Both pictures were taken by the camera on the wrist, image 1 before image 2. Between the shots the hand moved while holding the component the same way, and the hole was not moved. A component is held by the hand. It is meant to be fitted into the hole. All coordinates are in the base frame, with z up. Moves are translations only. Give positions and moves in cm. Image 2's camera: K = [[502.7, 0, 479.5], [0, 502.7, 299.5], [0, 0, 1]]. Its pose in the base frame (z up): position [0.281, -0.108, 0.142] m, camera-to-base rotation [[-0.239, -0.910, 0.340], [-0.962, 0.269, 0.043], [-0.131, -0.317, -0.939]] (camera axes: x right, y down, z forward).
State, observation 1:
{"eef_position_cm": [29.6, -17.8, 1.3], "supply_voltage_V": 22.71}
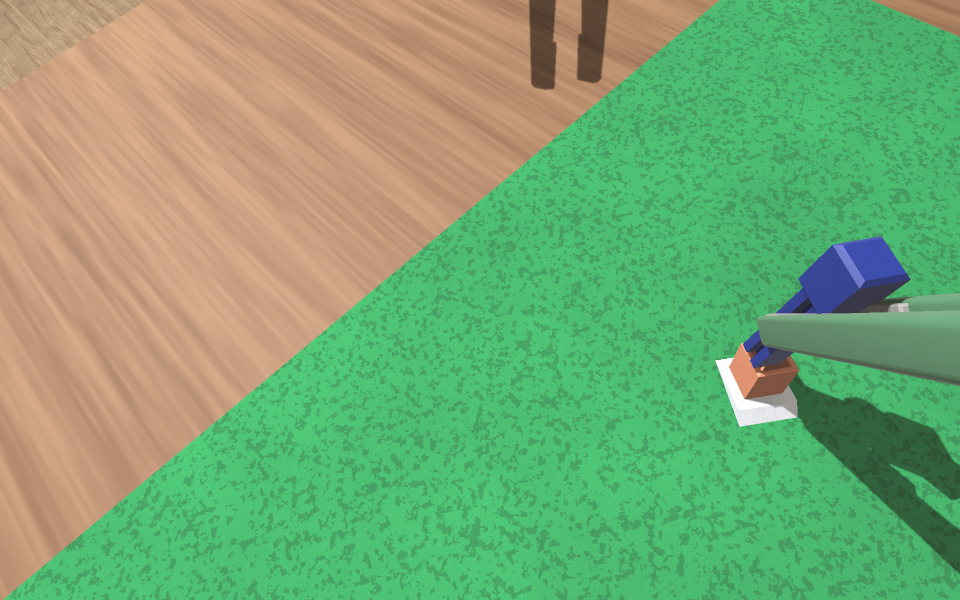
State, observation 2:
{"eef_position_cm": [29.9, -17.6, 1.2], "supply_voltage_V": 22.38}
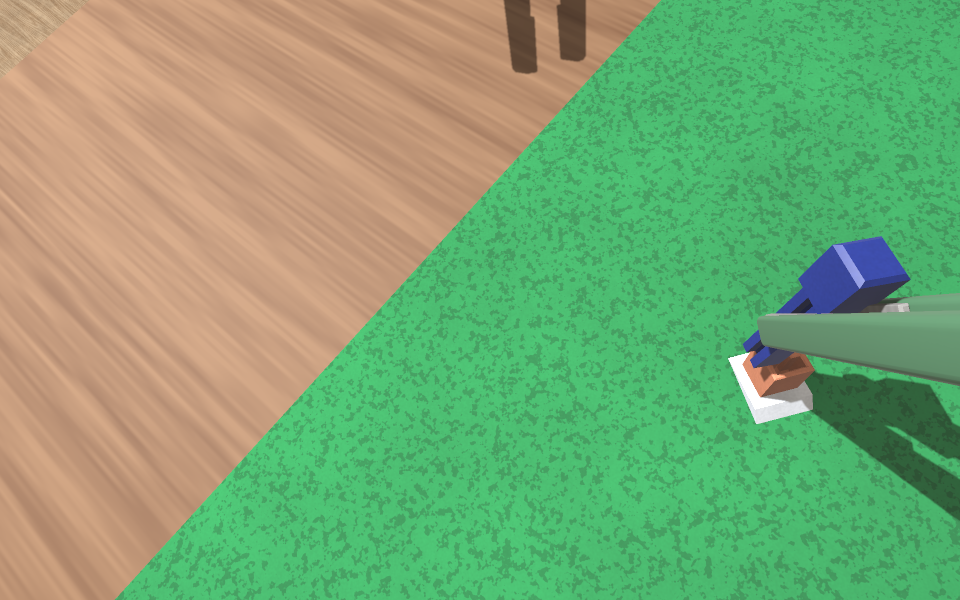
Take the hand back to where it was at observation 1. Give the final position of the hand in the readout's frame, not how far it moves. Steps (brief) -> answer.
Now at [29.9, -17.6, 1.2]
Move by [-0.3, -0.2, 0.1]
x: 29.9 - 0.3 = 29.6
y: -17.6 - 0.2 = -17.8
z: 1.2 + 0.1 = 1.3
So: [29.6, -17.8, 1.3]
